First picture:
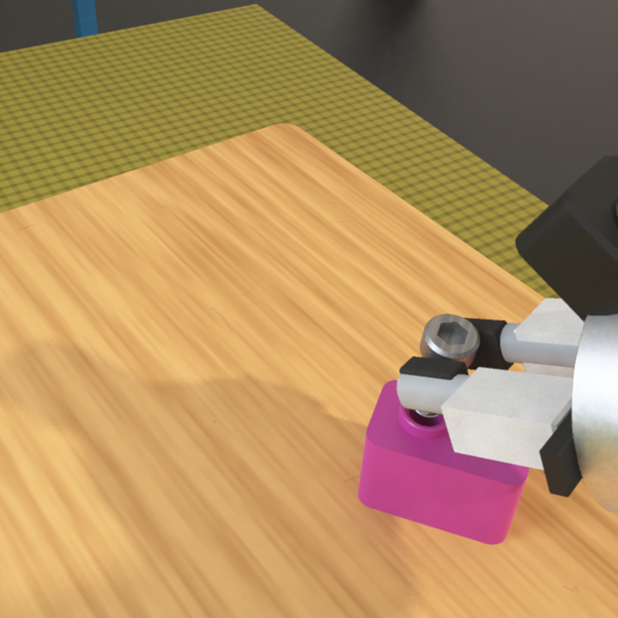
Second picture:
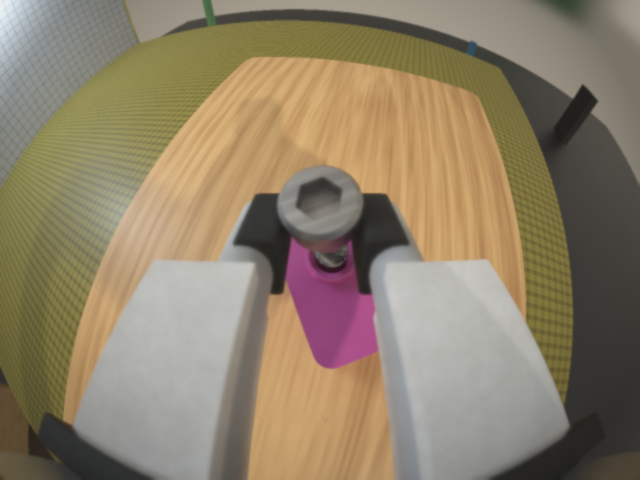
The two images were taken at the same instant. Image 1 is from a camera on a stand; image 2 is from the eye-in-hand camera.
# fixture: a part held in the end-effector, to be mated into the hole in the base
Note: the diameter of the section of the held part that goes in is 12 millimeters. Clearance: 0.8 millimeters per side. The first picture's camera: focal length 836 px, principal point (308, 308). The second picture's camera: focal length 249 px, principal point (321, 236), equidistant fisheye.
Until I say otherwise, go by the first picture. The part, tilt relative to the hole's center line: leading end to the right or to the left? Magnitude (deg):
left, 4 degrees
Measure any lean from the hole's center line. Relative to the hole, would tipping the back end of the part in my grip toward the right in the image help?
No
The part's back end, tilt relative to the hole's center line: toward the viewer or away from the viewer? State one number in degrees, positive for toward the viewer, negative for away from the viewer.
+9
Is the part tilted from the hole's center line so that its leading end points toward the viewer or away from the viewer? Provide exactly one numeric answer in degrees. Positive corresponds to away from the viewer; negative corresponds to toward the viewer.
+9
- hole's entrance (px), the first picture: (427, 408)
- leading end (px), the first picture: (427, 404)
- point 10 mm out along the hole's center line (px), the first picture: (431, 390)
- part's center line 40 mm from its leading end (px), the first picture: (450, 338)
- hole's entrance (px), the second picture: (332, 254)
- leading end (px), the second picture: (332, 252)
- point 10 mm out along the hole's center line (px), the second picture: (333, 243)
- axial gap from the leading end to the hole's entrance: 2 mm
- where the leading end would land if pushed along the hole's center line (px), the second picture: (331, 254)
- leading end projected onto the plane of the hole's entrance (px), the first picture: (427, 408)
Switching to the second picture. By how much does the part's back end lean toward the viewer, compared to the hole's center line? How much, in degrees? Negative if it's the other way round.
+8
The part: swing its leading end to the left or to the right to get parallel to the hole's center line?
left
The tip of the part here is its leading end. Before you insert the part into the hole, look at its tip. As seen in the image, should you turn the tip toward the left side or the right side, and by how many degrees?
The left side, 5 degrees
